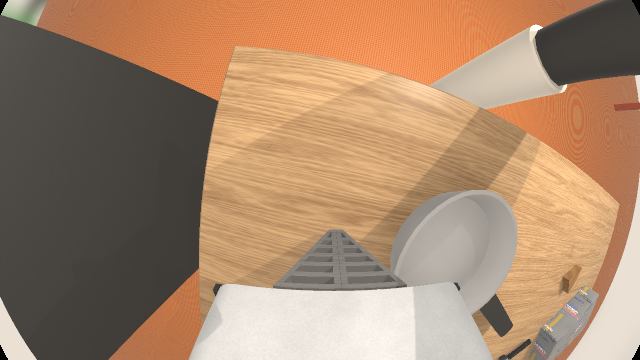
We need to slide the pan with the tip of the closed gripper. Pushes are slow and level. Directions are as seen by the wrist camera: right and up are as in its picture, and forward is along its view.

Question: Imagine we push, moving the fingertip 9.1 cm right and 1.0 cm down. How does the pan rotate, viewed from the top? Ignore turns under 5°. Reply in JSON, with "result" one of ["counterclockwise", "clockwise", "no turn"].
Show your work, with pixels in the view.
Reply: The push goes from (335, 234) to (441, 240).
In the view, it goes mostly right.
The center of mass is at (456, 261).
The push's line passes above the center of mass.
Pushing right, above the center of mass, turns it clockwise.
Answer: {"result": "clockwise"}
